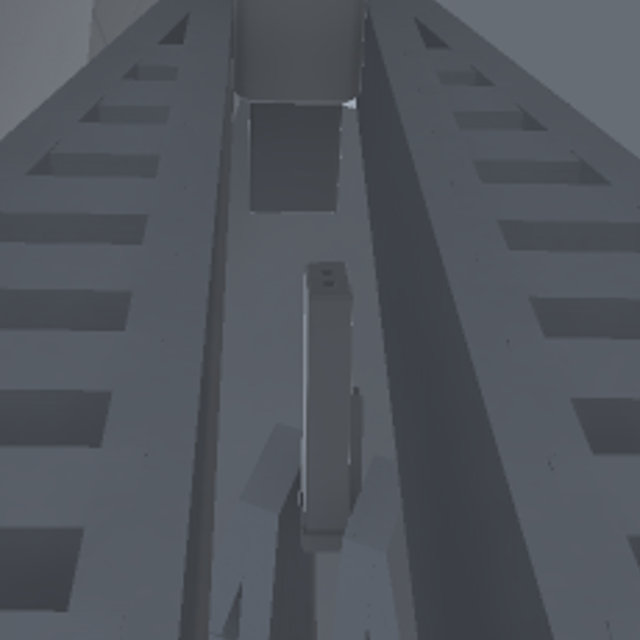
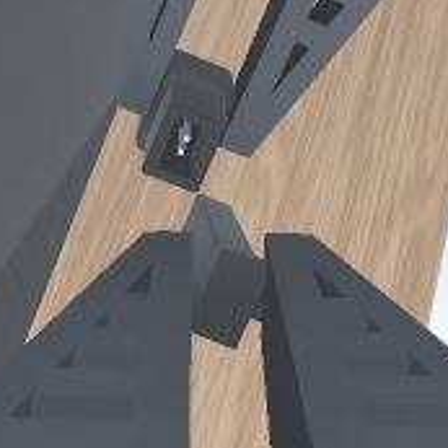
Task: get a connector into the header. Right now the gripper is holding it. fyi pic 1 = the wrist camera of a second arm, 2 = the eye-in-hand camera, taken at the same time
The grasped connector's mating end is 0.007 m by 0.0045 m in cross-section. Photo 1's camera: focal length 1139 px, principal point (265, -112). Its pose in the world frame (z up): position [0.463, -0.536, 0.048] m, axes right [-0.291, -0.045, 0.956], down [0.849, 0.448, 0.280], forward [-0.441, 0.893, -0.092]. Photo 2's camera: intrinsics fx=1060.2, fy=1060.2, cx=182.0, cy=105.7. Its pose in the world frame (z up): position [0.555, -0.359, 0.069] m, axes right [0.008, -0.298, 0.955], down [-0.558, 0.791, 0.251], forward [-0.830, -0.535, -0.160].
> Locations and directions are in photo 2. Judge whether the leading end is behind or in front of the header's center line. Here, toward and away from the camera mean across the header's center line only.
Behind

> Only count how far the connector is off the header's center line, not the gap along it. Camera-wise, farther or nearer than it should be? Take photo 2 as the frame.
Farther

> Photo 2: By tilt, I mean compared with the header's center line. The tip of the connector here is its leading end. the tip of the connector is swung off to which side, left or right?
left

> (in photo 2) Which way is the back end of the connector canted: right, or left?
It's canted right.

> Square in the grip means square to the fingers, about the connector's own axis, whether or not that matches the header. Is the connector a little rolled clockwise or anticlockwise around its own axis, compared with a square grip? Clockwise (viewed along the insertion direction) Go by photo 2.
Clockwise

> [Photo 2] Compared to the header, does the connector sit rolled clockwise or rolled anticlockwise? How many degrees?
Clockwise, 1 deg

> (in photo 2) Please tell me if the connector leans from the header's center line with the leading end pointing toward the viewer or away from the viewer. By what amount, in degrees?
Away, 9 deg

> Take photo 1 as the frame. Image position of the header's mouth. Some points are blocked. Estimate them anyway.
(291, 181)

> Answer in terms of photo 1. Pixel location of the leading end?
(328, 278)

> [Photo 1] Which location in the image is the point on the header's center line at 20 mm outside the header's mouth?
(286, 348)

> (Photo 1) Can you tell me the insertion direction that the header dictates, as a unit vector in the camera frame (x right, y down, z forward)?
[0.02, -0.93, -0.36]

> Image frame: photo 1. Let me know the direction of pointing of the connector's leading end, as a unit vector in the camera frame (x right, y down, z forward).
[0.00, -0.98, -0.19]

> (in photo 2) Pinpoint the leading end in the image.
(203, 225)

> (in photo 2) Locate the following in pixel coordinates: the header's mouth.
(183, 149)

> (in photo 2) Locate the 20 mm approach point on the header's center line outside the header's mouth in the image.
(181, 206)

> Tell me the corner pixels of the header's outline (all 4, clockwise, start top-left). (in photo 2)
(177, 117), (211, 131), (190, 180), (156, 166)

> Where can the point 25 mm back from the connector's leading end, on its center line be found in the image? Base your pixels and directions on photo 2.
(225, 289)

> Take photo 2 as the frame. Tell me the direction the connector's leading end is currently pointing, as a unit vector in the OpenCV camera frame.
[-0.07, -0.13, 0.99]

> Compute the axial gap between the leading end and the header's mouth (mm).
14 mm

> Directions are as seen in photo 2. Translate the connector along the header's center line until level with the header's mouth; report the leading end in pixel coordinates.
(202, 183)

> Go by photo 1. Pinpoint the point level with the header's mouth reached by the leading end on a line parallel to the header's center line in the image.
(333, 160)

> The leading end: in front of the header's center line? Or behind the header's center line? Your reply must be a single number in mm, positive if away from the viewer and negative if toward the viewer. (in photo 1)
4

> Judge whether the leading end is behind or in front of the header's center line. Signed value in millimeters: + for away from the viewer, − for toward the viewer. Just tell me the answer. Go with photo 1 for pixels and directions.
4
